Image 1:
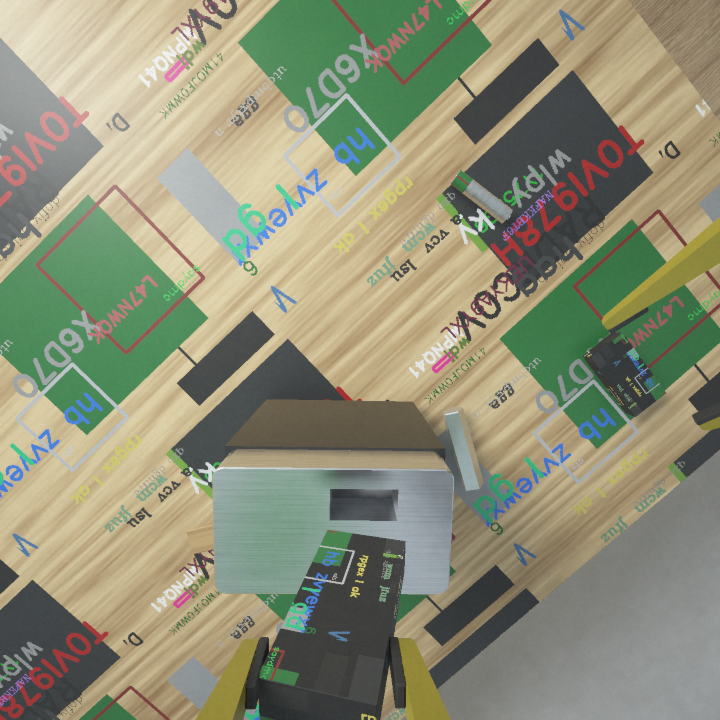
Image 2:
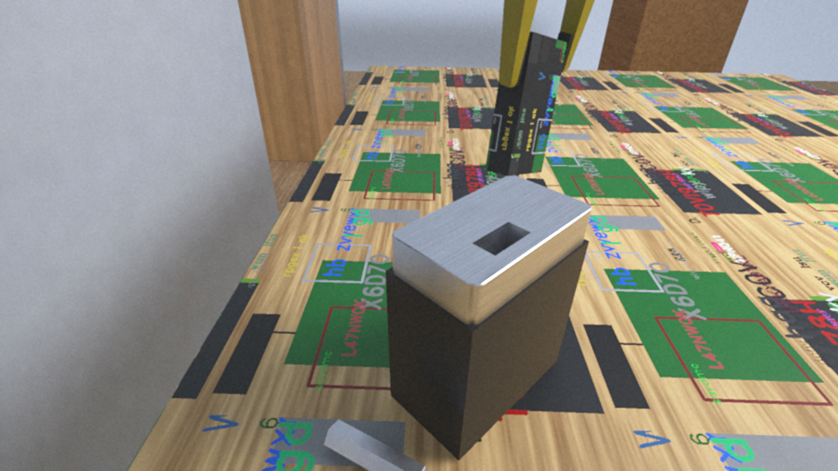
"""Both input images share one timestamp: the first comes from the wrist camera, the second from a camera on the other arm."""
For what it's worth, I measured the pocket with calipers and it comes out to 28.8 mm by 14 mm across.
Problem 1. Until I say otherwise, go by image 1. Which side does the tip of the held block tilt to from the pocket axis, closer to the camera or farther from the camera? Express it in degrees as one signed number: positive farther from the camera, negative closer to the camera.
-5
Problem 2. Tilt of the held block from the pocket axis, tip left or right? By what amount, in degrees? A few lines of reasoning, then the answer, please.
Tip at (365, 550)
50 mm back along its center line: (321, 692)
If it were straight, that would be at (374, 677)
The difference has a component of 55.0 px left
At about 4.45 px/mm, that's 55.0 / 4.45 = 12.4 mm
Its back end leans asin(12.4 / 50) = 14° that way, so its tip points right
So: 14 degrees right
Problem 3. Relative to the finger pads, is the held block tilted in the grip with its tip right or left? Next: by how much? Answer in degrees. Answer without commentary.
14 degrees right
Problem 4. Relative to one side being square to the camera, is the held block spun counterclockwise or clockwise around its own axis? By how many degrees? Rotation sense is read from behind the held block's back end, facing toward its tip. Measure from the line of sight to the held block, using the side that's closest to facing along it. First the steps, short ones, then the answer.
Across its tip, its midline runs from (327, 544) to (405, 556)
Square to the camera, that would run from (328, 536) to (403, 564)
So it's rolled about 14° counterclockwise
So: 14 degrees counterclockwise
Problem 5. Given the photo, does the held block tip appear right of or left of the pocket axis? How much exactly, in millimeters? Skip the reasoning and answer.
0.6 mm left
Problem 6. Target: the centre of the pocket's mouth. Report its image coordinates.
(363, 505)
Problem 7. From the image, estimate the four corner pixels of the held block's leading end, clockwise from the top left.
(327, 529), (405, 540), (404, 571), (327, 559)
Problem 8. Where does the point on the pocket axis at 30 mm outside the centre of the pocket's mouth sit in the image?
(367, 544)
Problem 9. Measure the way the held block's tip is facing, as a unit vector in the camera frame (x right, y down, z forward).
[0.21, -0.22, 0.95]
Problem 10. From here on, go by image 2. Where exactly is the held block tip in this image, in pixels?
(513, 171)
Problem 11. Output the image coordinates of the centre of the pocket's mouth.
(502, 237)
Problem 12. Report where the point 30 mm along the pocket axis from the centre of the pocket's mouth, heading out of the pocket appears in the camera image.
(509, 182)
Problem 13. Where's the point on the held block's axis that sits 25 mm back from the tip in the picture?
(524, 113)
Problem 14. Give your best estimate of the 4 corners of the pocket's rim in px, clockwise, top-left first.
(471, 243), (508, 221), (531, 232), (495, 255)
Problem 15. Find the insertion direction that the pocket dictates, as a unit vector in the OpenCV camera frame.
[-0.01, 0.84, 0.55]
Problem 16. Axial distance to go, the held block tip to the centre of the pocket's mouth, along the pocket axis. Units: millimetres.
35.4 mm
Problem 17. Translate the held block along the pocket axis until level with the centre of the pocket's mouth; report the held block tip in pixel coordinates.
(504, 237)
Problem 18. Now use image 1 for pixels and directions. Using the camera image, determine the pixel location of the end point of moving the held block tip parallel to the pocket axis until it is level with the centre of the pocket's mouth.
(362, 503)
